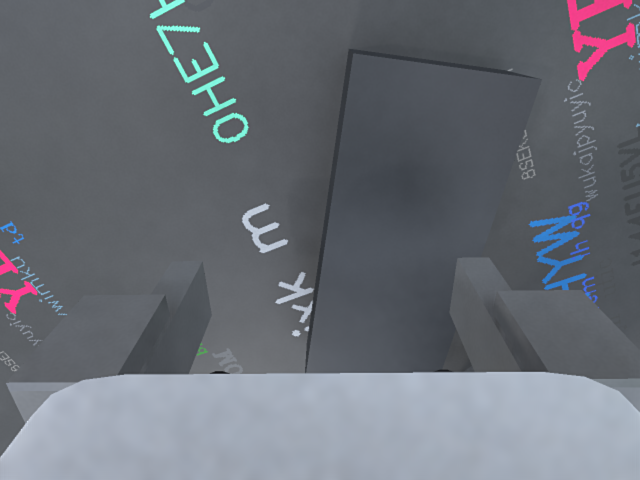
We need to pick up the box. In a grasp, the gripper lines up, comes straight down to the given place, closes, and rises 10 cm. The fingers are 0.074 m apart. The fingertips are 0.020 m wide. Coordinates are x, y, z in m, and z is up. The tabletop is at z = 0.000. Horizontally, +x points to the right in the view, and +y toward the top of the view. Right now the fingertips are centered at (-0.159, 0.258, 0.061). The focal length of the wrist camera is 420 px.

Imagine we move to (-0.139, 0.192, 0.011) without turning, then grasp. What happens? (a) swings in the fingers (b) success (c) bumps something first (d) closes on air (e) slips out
b
